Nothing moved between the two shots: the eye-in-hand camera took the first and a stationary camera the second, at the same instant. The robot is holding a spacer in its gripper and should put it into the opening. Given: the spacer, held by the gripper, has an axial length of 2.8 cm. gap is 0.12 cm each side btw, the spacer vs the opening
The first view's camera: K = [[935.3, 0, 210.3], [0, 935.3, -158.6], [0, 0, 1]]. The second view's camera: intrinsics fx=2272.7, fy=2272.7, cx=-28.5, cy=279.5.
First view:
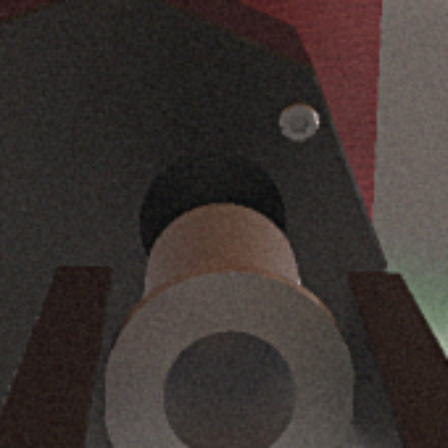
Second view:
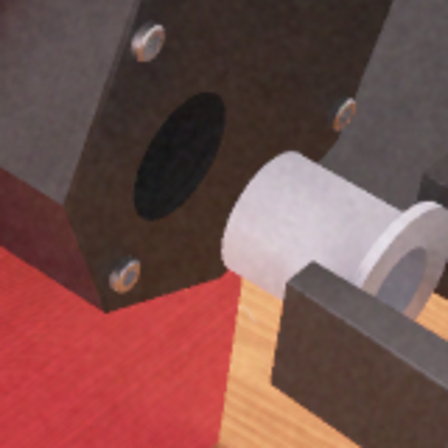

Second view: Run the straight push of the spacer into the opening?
Yes. It's lined up and straight, so push it straight in.
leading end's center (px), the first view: (221, 278)
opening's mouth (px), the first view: (213, 222)
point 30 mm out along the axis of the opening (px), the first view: (218, 322)
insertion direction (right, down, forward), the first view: [-0.02, -0.05, 1.00]
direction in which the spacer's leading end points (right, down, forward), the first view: [-0.02, -0.05, 1.00]
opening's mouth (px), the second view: (180, 156)
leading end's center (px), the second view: (264, 211)
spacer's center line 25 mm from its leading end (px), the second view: (385, 282)
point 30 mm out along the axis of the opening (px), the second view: (319, 238)
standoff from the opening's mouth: 18.9 mm
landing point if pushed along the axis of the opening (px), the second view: (177, 160)
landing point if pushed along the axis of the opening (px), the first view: (217, 220)
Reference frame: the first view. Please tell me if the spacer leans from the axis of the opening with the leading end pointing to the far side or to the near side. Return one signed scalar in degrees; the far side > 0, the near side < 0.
0
